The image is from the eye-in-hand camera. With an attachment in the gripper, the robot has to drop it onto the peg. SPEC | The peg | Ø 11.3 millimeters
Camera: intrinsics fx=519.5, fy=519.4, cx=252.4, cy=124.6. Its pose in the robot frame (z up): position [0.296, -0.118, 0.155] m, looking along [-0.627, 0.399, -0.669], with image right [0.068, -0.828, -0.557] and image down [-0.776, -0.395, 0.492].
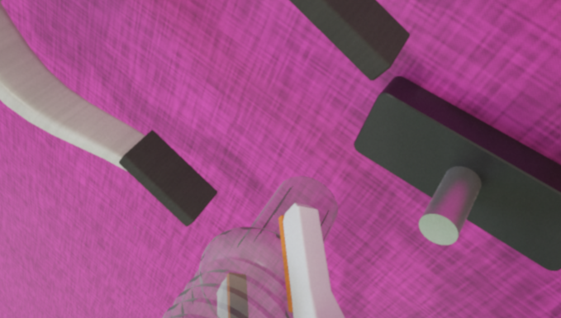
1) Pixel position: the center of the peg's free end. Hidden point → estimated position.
(438, 229)
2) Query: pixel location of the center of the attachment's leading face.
(306, 203)
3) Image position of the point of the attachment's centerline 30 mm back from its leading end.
(260, 280)
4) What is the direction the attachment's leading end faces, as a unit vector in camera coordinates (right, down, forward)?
[0.41, -0.41, 0.81]
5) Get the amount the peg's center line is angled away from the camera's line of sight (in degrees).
45°
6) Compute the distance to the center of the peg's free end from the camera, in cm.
16.3 cm
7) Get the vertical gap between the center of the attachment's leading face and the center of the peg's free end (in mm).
29.2 mm
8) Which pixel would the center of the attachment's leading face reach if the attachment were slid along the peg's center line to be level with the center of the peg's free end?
(355, 144)
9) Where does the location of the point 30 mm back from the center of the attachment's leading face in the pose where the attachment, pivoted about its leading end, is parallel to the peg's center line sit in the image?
(239, 285)
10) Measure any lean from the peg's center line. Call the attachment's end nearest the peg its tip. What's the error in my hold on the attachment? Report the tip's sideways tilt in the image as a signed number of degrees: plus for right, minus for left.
-7°
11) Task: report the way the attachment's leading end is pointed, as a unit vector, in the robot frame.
[-0.16, 0.15, -0.98]
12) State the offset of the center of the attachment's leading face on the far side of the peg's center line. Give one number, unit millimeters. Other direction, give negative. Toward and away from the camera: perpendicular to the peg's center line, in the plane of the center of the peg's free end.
-11.0
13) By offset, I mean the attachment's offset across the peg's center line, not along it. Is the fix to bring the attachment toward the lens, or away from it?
Away from the lens, 11.0 mm.
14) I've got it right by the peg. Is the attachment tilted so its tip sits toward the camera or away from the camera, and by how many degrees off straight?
Tip away from the camera, 11°
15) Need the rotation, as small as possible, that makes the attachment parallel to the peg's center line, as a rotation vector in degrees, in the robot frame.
[-9, -9, 0]
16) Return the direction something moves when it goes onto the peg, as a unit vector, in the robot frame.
[0.00, 0.00, -1.00]
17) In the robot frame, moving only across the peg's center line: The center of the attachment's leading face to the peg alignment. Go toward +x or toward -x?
-x
